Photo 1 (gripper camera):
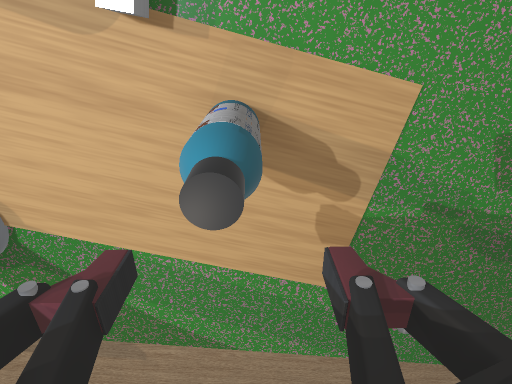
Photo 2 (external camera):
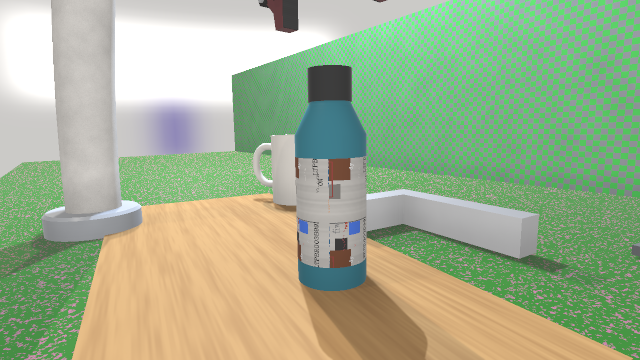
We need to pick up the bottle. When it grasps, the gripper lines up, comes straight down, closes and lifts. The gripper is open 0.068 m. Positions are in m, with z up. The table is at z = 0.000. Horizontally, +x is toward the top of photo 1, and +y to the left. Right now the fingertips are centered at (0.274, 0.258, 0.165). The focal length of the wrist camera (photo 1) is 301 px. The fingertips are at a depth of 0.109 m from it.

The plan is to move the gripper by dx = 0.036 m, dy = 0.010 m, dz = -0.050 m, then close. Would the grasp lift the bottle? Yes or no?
No

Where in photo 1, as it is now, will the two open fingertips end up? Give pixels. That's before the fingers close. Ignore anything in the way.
(137, 130) and (285, 128)
